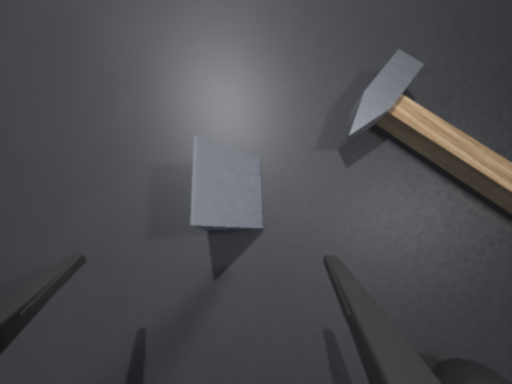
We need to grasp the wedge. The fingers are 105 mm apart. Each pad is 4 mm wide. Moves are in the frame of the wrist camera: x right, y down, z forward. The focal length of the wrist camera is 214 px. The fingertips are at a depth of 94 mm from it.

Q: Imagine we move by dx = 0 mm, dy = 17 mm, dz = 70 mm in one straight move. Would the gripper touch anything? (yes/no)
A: yes

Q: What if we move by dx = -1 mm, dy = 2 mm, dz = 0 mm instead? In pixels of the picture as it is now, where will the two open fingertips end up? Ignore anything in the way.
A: (83, 262) and (321, 263)

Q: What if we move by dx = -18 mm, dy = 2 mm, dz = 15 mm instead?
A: (73, 252) and (278, 253)

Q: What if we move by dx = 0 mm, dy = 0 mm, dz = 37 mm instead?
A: (133, 239) and (304, 239)
